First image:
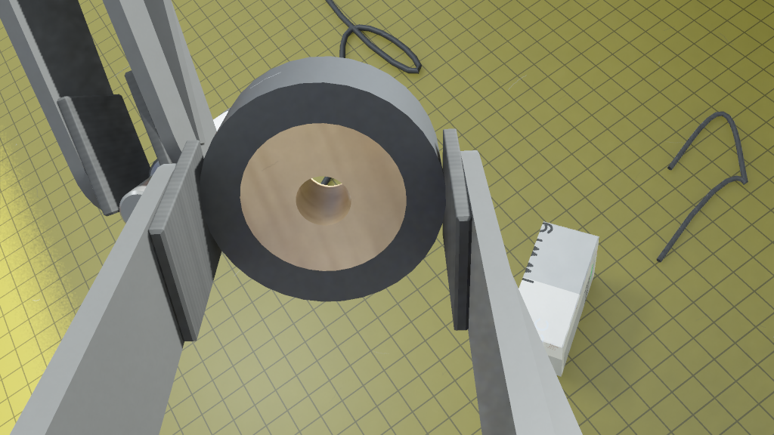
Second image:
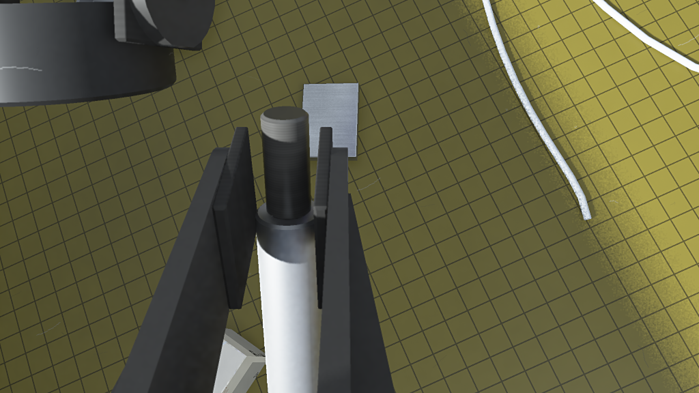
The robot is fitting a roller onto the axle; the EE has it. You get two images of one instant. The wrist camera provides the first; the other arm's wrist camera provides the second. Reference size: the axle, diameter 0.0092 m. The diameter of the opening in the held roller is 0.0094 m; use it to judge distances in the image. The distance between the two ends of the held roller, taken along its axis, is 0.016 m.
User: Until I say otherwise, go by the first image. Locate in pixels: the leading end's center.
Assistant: [329, 163]

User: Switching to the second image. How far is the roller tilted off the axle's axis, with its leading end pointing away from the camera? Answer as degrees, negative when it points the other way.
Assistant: -9.5

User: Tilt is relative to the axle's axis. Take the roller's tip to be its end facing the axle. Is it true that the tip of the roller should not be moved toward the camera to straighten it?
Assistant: Yes

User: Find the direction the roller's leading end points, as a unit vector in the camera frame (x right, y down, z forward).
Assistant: [0.02, 0.95, 0.30]

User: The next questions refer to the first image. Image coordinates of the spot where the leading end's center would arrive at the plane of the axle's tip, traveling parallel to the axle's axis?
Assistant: [332, 158]

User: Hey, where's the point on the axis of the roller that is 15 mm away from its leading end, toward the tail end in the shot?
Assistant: [323, 199]

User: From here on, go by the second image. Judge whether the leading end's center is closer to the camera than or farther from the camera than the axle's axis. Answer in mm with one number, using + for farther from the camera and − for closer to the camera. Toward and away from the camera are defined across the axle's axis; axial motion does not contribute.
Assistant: 14.1

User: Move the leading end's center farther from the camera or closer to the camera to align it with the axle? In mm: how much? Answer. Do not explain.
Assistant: closer, 14.1 mm

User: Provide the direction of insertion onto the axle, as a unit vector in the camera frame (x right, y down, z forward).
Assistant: [0.00, 0.89, 0.45]

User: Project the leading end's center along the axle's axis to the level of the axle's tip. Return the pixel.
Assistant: [67, 108]

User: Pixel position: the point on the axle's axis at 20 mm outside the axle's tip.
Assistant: [279, 4]

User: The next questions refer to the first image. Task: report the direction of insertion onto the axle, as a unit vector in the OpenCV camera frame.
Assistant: [0.07, -0.35, 0.94]

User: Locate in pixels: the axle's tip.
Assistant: [139, 212]

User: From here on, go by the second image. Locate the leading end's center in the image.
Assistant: [63, 89]

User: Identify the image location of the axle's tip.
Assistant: [284, 112]

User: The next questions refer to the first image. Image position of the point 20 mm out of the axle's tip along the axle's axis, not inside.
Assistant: [93, 250]

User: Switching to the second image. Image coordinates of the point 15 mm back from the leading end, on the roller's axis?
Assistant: [50, 7]

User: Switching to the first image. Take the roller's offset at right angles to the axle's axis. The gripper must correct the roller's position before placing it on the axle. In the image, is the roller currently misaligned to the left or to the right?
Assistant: To the right

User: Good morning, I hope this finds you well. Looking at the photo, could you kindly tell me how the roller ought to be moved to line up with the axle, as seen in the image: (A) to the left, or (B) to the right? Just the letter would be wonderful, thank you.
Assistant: A
